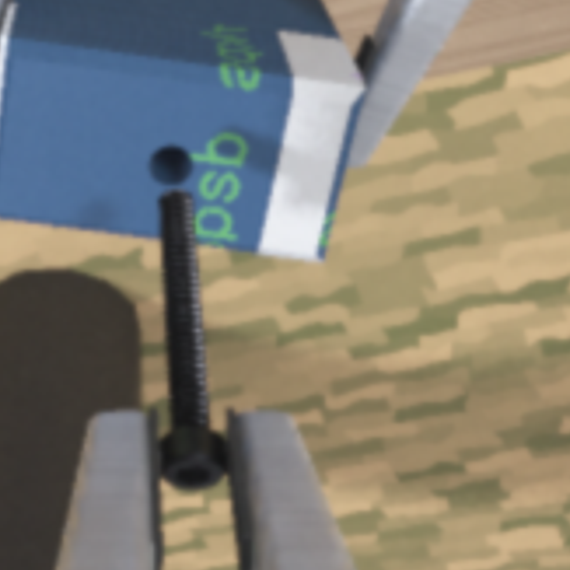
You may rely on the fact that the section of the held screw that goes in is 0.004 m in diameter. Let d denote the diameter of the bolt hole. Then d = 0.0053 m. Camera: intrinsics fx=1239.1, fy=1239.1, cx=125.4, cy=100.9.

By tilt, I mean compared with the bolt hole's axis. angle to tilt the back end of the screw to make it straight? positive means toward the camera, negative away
+21°

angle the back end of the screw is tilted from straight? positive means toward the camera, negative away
-21°

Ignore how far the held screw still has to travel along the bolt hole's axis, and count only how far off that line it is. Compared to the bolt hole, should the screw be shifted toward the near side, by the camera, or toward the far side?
Toward the far side, 1.6 mm.

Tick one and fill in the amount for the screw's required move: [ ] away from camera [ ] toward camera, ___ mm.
Away from camera, 1.6 mm
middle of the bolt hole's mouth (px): [170, 165]
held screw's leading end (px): [175, 199]
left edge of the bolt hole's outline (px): [148, 167]
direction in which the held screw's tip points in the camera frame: [-0.02, -0.69, 0.72]
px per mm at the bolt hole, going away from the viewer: 7.7
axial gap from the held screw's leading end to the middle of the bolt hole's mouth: 11.9 mm
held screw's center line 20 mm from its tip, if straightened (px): [184, 296]
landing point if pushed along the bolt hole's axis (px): [171, 153]
